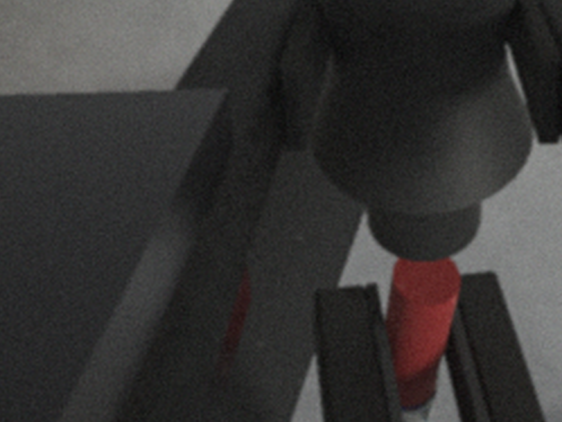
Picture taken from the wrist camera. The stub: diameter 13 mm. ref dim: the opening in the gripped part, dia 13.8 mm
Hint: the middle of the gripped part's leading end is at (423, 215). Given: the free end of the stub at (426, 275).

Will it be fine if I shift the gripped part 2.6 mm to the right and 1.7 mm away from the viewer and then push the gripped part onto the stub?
No. Swing the gripped part's back end 8° to the right, pivoting on its leading end. Then make that move, and guide it straight on.
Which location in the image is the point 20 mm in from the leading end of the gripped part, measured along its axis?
(421, 131)
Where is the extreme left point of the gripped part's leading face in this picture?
(368, 208)
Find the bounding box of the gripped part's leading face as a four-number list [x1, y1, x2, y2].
[367, 172, 481, 263]
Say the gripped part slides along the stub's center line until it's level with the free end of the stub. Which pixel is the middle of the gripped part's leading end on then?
(411, 279)
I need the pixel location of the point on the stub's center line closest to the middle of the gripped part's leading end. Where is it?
(440, 211)
